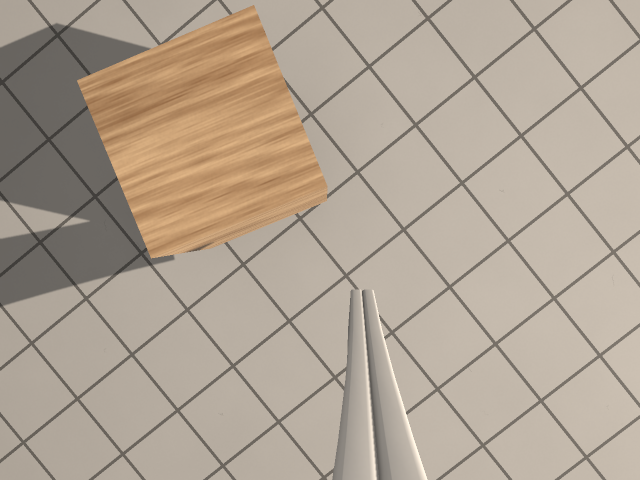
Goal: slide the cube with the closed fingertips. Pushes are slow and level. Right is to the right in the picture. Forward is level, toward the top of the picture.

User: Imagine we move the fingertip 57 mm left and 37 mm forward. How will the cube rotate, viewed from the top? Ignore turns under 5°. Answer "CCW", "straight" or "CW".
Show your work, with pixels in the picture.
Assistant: The push goes from (359, 306) to (163, 178).
In the picture, it goes mostly left.
The center of mass is at (227, 153). Projected to the push's height, it's at (206, 136).
The push's line passes below the center of mass.
Pushing left, below the center of mass, turns it clockwise.
Answer: CW

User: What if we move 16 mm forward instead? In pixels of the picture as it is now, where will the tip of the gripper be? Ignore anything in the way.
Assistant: (360, 252)

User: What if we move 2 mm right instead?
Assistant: (365, 306)
